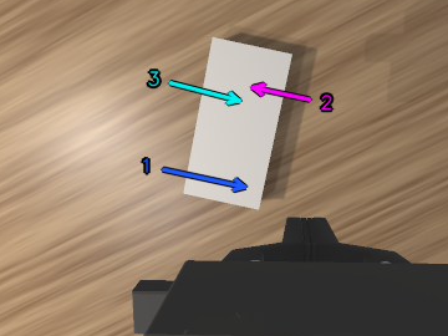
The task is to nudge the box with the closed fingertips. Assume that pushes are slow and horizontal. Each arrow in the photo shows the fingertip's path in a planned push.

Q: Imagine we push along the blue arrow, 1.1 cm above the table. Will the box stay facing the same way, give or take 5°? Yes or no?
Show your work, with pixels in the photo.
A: The push goes from [163, 169] to [244, 186].
In the photo, it goes mostly right.
The center of mass is at [238, 124].
The push's line passes below the center of mass.
Pushing right, below the center of mass, turns it counterclockwise.
Answer: No
